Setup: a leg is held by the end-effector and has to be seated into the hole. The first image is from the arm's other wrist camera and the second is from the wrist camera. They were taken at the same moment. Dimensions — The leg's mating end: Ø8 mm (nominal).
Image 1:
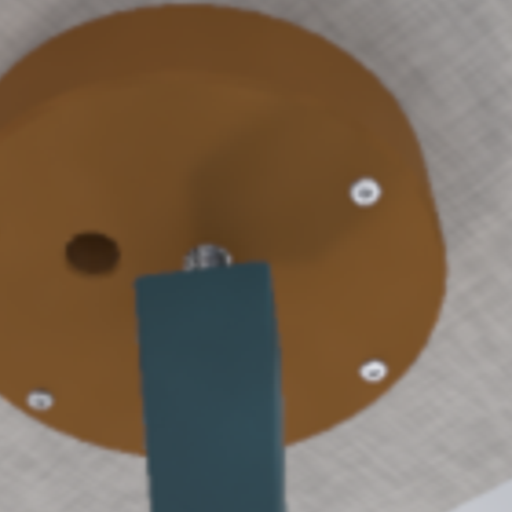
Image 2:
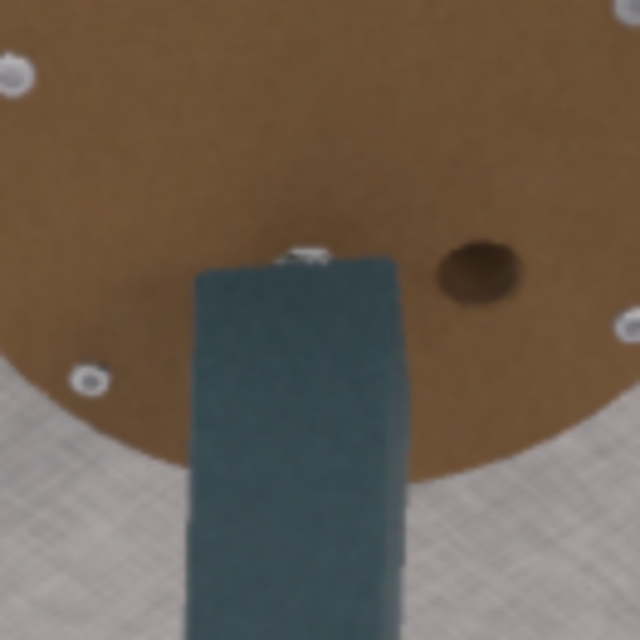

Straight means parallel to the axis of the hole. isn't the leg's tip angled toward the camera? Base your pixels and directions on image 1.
yes
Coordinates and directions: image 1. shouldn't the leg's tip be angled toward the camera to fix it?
no
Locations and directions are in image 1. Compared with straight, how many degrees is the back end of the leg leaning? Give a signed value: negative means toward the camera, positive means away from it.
+2°
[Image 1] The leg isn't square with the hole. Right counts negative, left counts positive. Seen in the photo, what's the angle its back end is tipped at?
-3°
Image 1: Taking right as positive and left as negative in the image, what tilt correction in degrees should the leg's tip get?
3°
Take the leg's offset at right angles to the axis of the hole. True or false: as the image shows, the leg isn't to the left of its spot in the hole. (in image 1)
True
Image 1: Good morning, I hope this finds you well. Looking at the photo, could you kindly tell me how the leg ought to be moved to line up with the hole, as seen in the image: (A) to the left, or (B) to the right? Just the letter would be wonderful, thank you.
A
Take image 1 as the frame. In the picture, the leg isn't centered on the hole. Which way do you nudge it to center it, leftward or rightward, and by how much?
Leftward, 19.2 mm
